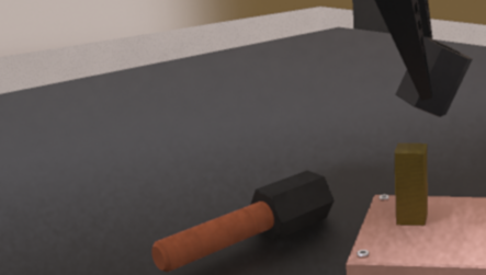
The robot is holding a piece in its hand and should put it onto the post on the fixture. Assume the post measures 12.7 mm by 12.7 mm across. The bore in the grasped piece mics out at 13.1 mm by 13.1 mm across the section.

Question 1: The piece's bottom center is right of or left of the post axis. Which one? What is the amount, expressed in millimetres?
right, 4.5 mm
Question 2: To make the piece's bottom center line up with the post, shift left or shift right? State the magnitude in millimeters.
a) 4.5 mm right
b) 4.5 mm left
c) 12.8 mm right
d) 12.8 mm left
b
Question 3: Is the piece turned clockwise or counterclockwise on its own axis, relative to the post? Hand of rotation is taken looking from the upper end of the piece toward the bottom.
counterclockwise
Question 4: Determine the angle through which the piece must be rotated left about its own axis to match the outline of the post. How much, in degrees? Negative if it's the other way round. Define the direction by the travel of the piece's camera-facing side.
20
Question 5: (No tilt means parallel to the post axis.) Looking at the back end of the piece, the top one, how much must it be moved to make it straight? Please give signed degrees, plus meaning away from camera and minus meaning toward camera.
-6°
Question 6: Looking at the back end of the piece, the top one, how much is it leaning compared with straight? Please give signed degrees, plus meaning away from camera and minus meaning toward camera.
+6°
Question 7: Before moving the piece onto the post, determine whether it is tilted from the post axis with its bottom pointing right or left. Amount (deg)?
left, 25°
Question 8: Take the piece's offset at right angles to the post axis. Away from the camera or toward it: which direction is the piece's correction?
Toward the camera.
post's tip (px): [410, 148]
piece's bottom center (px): [420, 105]
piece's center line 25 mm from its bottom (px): [445, 53]
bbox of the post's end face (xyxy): [393, 142, 427, 153]
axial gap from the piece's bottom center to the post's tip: 13.5 mm
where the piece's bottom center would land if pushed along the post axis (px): [421, 134]
